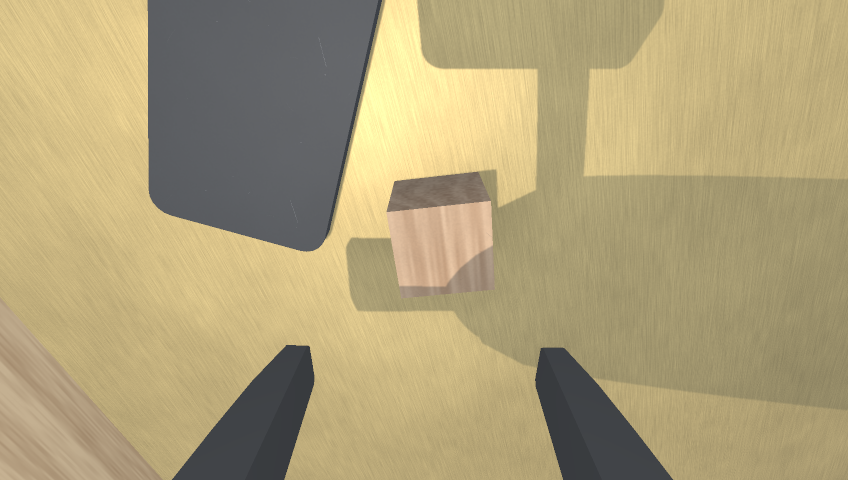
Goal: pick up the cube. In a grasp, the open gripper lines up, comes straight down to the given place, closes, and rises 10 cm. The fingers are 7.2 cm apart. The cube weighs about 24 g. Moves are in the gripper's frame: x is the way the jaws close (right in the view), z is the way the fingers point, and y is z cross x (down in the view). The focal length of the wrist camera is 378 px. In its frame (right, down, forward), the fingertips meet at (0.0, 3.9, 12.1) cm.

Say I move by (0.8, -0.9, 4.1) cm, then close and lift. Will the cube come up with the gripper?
Yes

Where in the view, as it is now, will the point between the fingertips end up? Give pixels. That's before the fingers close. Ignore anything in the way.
(444, 272)

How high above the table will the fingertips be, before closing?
1.8 cm
